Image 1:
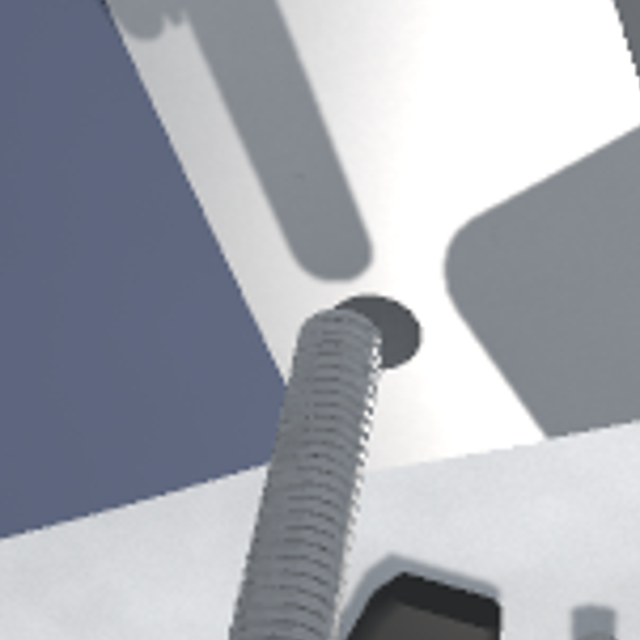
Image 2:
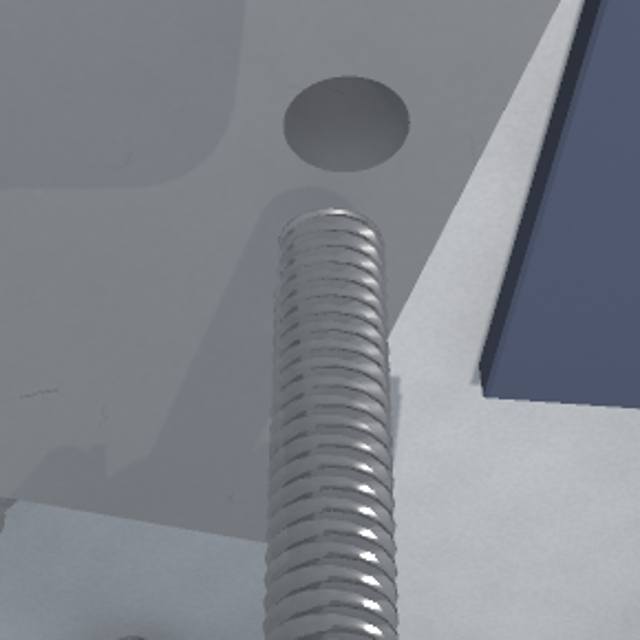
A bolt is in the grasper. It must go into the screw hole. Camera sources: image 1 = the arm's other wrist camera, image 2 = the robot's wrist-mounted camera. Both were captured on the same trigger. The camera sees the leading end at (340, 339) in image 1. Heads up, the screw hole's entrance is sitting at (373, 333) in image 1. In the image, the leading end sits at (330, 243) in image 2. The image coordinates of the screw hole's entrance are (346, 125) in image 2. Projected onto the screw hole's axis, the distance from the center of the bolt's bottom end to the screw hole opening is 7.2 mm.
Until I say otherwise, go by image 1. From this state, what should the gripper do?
Swing the bolt's back end 2.4 deg left, pivoting on its leading end. Shift the bolt 2.8 mm right and 4.4 mm farther from the camera. Then guide it straight in.
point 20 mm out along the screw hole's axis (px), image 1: (340, 475)
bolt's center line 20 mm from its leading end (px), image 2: (330, 462)
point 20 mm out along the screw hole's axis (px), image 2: (359, 327)
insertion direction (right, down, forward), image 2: [-0.03, -0.60, 0.80]
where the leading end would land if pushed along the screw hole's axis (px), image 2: (327, 175)
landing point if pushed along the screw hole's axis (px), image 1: (352, 292)
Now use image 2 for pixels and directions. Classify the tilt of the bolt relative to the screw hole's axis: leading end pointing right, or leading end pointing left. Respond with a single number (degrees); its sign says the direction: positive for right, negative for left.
1.9
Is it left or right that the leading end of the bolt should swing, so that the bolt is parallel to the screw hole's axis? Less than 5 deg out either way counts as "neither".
neither
